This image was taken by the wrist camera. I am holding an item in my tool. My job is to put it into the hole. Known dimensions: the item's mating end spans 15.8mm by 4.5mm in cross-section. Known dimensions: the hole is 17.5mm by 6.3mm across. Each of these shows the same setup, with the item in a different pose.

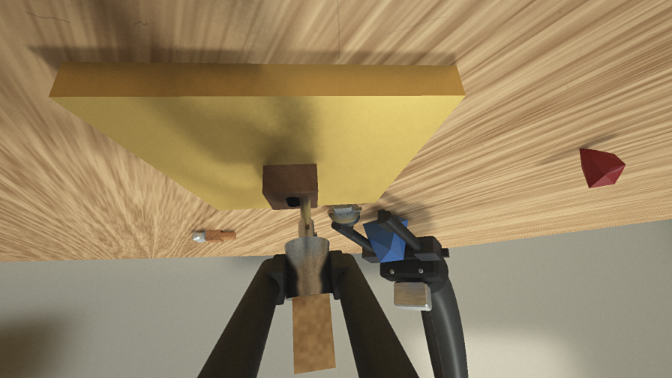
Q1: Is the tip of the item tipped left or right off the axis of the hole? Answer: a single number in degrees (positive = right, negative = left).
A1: -1

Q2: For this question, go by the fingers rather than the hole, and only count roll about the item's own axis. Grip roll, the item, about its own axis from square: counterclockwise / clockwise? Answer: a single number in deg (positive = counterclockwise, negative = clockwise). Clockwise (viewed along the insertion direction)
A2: -3

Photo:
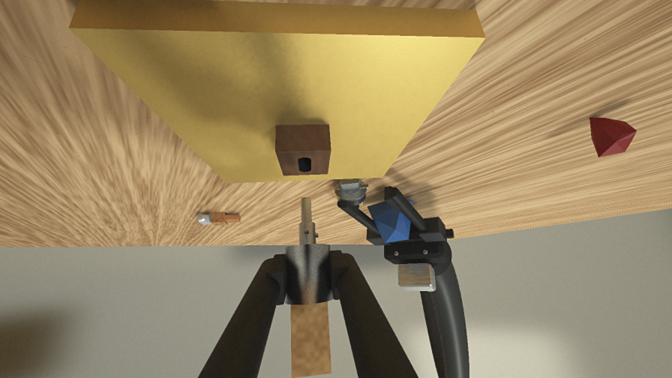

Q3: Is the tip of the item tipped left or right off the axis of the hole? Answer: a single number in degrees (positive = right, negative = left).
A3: 0

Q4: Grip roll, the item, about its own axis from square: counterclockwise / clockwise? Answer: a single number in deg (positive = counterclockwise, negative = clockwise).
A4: 0

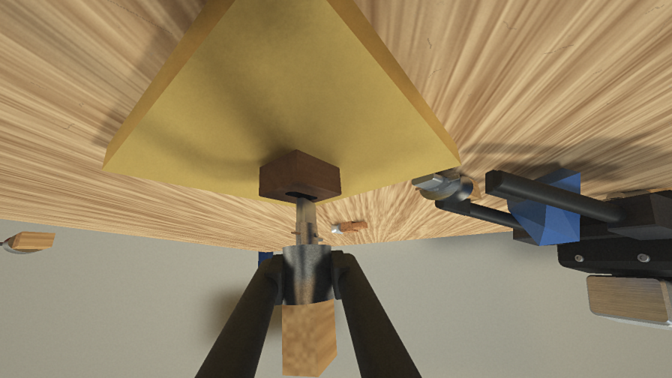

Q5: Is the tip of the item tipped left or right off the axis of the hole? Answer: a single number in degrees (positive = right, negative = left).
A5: 0

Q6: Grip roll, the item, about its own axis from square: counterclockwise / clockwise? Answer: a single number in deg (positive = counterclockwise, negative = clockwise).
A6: 22

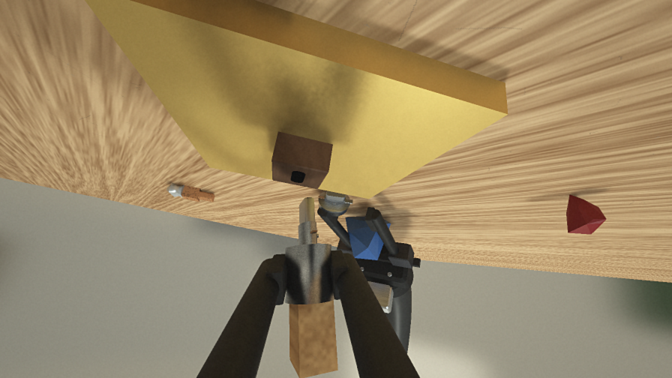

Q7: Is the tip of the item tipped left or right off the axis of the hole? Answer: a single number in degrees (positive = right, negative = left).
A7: -11

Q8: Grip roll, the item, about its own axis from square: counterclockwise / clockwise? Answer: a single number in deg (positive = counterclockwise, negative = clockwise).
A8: -15

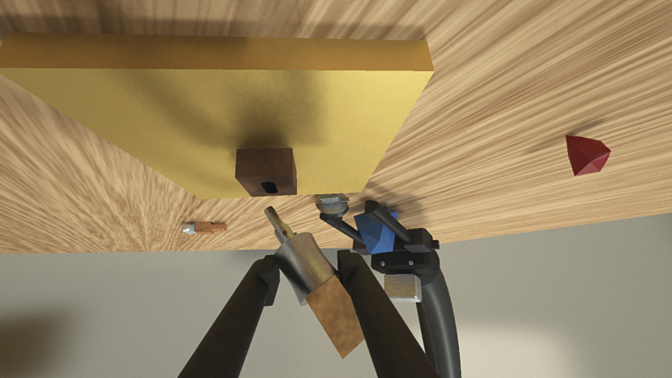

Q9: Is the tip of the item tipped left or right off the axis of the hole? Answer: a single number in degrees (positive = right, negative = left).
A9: -29

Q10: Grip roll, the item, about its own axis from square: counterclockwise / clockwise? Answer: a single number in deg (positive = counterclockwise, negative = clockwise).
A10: 4

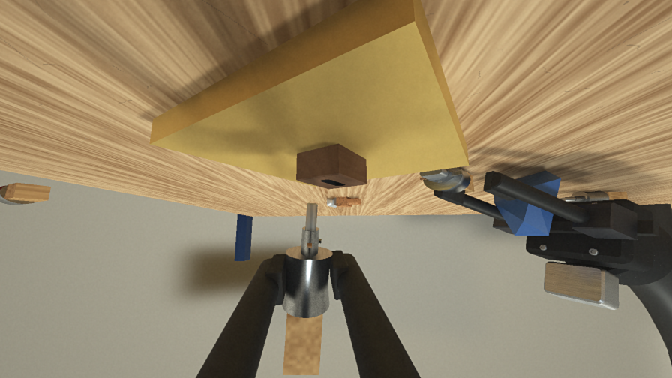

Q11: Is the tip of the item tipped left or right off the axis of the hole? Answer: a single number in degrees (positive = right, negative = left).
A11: 3

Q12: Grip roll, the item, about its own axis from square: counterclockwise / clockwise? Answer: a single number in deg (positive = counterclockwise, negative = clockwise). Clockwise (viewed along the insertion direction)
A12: 1

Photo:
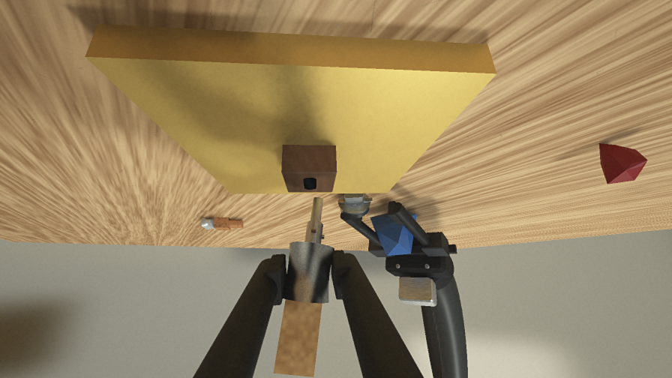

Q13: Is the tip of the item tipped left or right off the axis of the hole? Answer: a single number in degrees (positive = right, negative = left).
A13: 8

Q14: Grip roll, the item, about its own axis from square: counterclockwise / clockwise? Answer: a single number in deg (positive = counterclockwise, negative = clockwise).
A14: 0

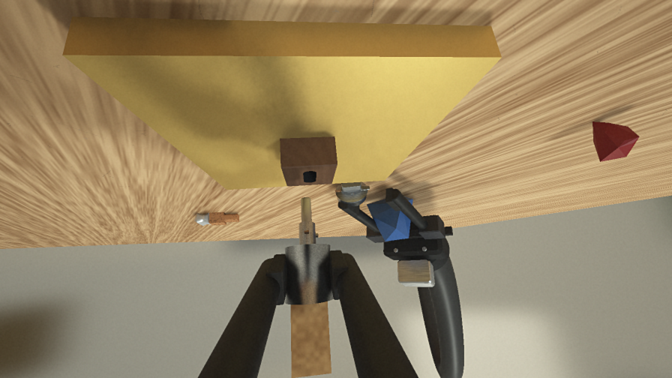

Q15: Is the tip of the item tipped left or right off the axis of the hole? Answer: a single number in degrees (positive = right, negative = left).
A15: 1

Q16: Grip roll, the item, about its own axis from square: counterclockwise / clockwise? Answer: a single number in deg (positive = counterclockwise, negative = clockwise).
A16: 0
